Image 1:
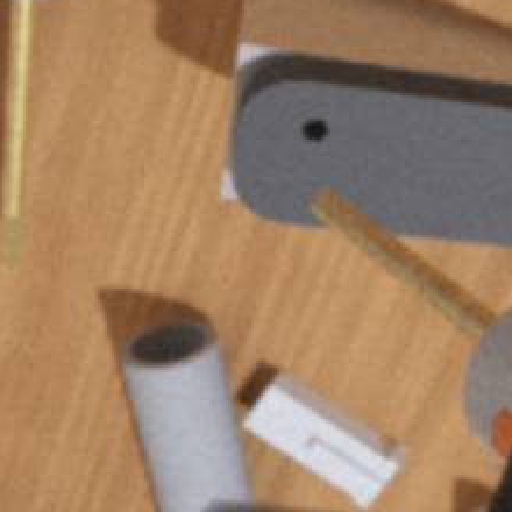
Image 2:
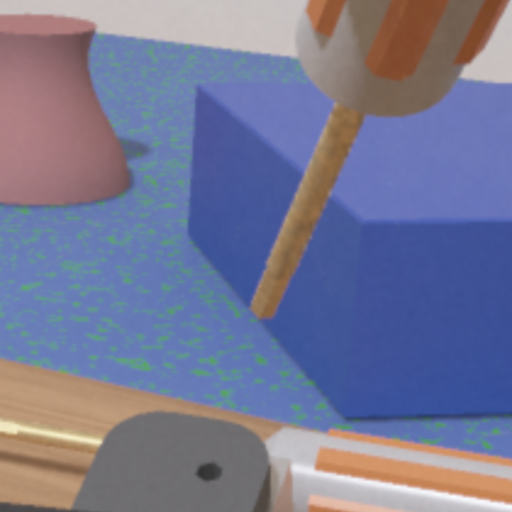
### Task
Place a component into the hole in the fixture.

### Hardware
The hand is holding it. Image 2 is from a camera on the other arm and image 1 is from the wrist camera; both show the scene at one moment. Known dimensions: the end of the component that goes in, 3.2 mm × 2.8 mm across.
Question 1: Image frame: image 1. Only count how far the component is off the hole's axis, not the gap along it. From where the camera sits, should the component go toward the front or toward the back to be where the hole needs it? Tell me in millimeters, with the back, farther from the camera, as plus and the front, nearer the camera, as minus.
+8.0 mm
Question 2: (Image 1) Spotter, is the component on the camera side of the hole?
Yes
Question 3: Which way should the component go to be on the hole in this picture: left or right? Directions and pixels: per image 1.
left
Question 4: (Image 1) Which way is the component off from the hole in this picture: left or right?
right
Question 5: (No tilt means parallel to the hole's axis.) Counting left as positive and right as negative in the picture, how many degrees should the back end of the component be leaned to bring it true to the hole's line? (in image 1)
19°
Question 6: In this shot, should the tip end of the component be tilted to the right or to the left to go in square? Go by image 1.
It should be tilted to the right.
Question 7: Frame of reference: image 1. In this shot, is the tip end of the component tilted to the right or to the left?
It's tilted to the left.
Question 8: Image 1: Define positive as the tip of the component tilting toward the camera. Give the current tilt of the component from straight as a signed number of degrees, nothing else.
-17
